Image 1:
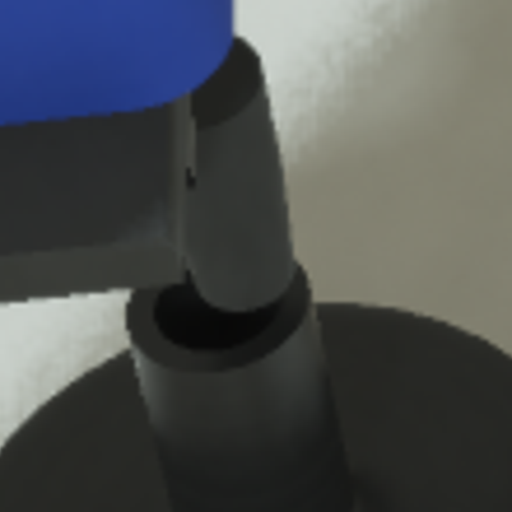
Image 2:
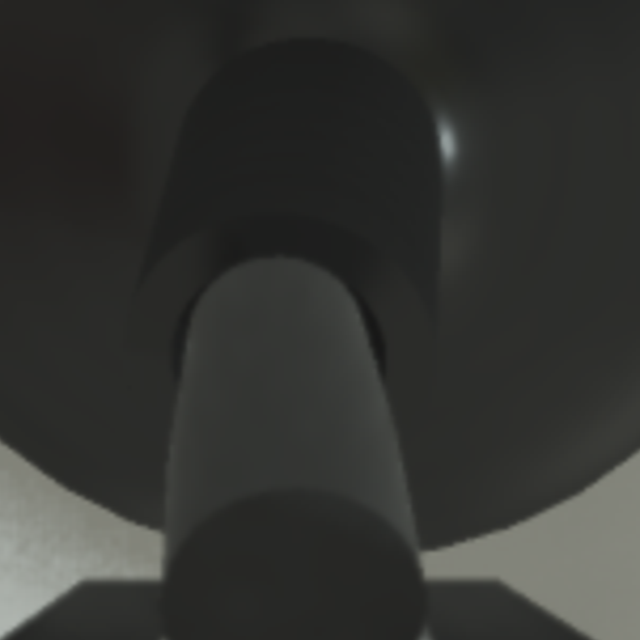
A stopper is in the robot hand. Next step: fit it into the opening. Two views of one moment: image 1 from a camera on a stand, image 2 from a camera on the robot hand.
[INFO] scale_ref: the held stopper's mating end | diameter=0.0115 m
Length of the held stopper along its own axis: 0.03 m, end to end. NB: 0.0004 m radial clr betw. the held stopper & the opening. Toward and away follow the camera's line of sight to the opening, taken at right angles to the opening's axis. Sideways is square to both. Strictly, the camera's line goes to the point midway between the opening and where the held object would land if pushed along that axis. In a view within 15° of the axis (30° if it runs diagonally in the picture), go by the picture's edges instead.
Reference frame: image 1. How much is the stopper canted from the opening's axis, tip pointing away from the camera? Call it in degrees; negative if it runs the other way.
+5
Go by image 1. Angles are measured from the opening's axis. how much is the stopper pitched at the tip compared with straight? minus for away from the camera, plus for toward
-5°
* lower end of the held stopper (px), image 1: (245, 271)
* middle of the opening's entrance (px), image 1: (217, 304)
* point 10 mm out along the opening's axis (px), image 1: (202, 235)
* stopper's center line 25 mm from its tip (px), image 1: (205, 113)
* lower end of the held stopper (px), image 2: (275, 337)
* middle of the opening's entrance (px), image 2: (278, 359)
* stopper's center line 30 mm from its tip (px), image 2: (293, 605)
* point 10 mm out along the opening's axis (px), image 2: (266, 436)
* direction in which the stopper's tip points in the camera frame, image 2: [0.00, -0.42, 0.91]
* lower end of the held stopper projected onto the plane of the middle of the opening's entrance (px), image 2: (281, 306)
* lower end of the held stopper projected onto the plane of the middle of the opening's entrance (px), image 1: (251, 301)
